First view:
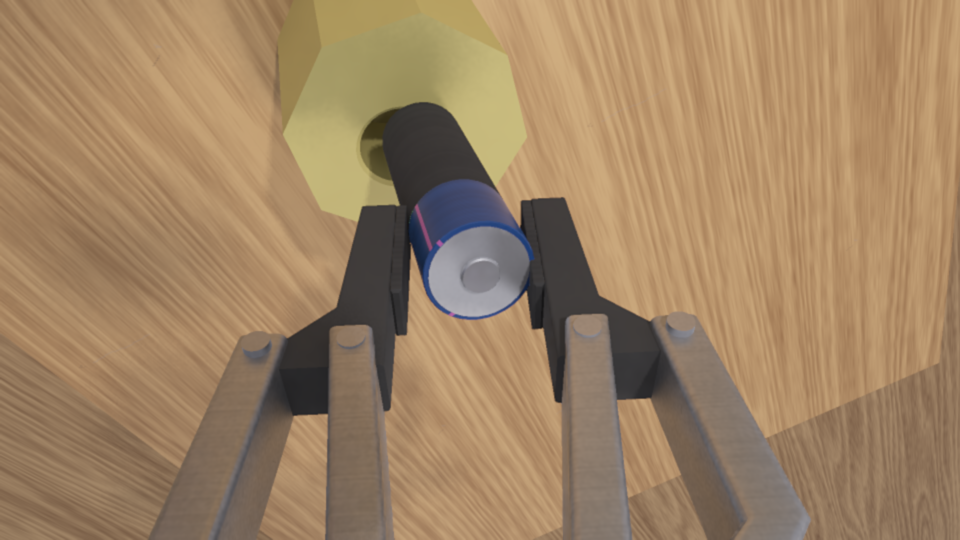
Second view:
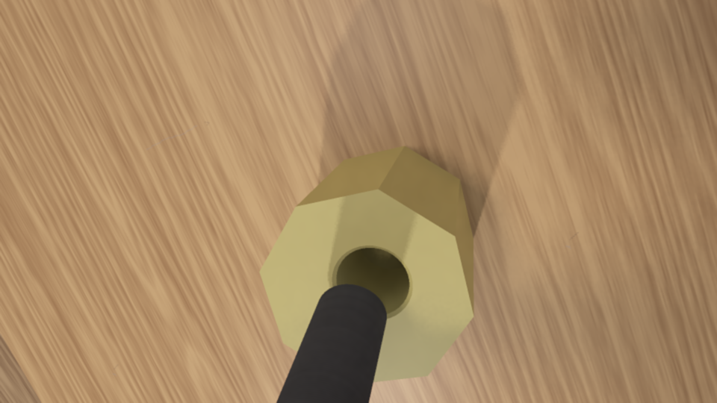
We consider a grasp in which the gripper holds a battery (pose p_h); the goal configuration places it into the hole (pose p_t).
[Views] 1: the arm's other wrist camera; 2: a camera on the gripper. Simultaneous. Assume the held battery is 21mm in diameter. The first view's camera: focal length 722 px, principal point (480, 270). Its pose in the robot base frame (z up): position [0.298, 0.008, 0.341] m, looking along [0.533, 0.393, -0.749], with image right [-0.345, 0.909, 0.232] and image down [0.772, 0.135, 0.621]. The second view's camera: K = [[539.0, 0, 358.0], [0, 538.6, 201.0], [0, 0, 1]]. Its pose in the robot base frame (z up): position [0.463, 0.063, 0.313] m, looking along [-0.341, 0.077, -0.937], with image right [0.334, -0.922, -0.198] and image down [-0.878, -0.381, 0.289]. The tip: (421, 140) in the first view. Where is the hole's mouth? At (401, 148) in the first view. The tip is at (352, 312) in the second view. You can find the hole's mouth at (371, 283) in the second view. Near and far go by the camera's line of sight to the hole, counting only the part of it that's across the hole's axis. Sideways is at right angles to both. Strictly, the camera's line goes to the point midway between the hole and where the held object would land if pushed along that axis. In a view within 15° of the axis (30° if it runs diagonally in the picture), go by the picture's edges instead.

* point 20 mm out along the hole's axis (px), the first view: (413, 186)
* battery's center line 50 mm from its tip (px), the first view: (458, 224)
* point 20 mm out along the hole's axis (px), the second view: (358, 315)
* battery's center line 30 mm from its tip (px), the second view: (328, 387)
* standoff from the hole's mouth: 0.8 cm
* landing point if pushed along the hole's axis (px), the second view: (357, 300)
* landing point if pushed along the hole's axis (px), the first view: (416, 126)
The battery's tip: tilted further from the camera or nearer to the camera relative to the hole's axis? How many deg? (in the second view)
nearer, 8°
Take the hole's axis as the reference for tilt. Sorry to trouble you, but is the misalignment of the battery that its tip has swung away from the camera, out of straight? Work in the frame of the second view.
No
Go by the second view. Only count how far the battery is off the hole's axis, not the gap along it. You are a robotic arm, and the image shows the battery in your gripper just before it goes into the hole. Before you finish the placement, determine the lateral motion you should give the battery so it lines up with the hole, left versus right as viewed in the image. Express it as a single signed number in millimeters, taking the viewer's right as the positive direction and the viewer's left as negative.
+2 mm
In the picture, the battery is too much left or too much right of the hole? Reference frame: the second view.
Too much left
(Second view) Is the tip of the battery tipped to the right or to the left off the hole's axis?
left
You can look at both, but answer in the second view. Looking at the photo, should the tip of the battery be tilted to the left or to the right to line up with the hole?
To the right.
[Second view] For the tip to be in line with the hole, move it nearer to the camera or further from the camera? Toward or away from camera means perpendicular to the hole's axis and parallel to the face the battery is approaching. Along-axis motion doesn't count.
nearer
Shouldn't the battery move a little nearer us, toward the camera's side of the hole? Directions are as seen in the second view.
Yes
